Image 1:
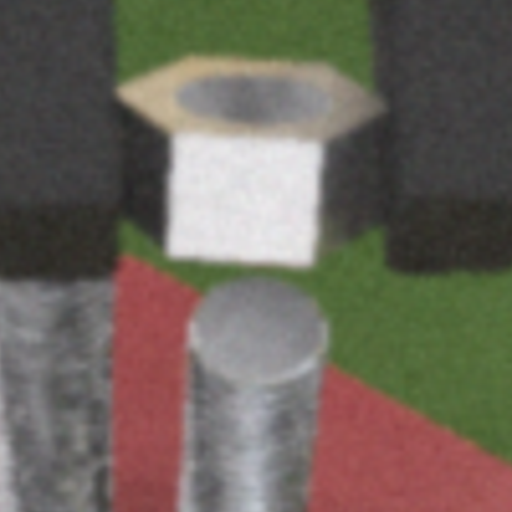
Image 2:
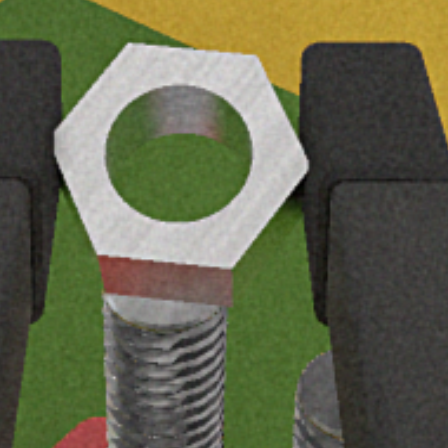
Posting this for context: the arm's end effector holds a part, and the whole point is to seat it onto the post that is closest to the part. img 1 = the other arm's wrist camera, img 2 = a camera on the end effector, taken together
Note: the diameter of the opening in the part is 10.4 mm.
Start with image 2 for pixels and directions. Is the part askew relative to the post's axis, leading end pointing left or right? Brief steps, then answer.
Leading end at (182, 198)
10 mm back along its center line: (177, 144)
If it were straight, that would be at (183, 89)
The difference has a component of 5.4 px left
At about 14.28 px/mm, that's 5.4 / 14.28 = 0.4 mm
Its rear end leans asin(0.4 / 10) = 2° that way, so its leading end points right
Final answer: Right
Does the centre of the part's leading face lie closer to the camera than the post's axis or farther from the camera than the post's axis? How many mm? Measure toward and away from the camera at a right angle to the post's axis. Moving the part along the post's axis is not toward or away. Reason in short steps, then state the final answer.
Image 2: leading end at (182, 198), post at (165, 283)
Image 1: leading end at (246, 219), post at (258, 327)
Let g be the gap along the axis, d the offset away from image 2's camera, and s the offset to the right in image 2
s ≈ 1.3 mm
In image 2 it looks 6.2 mm out along the axis: 0.73 g + 0.68 d = 6.2
In image 1 it looks 7.2 mm out along the axis: 0.63 g - 0.77 d - 0.1 s = 7.2
Solving: g = 9.9 mm, d = -1.5 mm
Final answer: 1.5 mm closer
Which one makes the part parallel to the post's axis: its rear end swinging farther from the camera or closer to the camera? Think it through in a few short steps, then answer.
If it were straight, the part would be seen about 49° from end-on
It's seen about 22° from end-on
Its rear end leans 49 - 22 = 27° closer to the camera, so its leading end points farther from the camera
Final answer: Farther
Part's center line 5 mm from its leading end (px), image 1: (250, 148)
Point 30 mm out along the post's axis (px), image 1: (283, 20)
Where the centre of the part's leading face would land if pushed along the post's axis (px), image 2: (181, 296)
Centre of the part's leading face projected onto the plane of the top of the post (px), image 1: (239, 312)
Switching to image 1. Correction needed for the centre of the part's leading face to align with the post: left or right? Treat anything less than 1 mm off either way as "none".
Right
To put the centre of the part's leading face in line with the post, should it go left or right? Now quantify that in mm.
1.4 mm right
